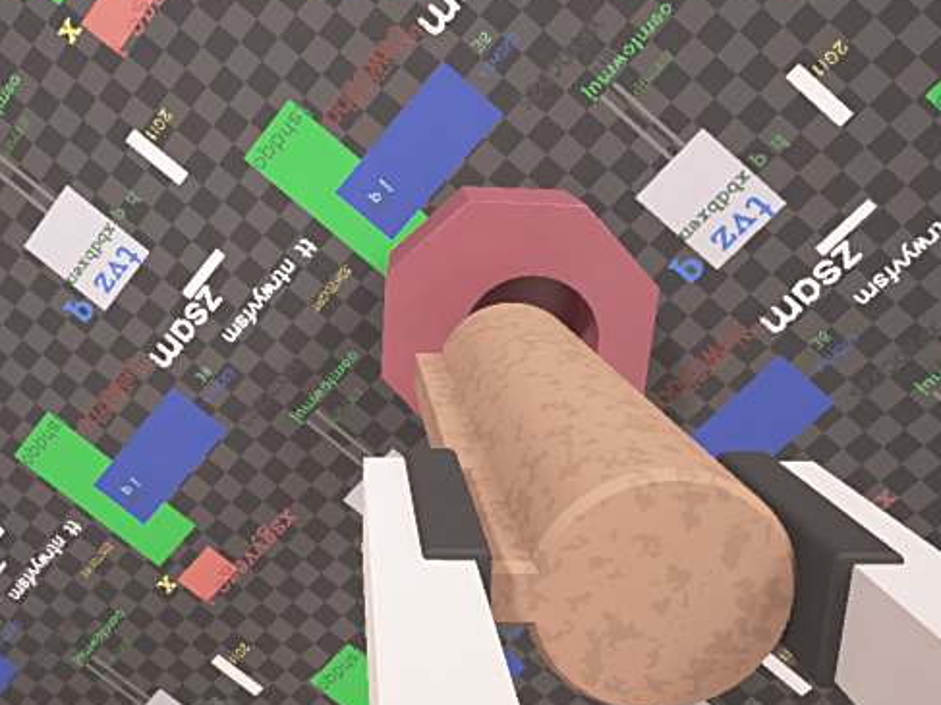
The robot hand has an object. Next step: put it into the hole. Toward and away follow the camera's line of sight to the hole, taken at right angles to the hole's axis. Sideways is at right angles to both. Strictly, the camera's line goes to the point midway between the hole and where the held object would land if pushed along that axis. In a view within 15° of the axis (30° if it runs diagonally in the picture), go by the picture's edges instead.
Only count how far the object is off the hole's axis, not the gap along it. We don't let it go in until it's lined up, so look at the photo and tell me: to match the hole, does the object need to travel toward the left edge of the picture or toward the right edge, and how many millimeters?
Toward the right edge, 9.0 mm
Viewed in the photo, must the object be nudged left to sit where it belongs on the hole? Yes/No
No
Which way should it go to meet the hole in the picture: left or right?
Right
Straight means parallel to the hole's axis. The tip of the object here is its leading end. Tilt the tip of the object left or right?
Right
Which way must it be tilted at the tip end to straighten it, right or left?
right
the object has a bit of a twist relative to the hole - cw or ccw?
cw
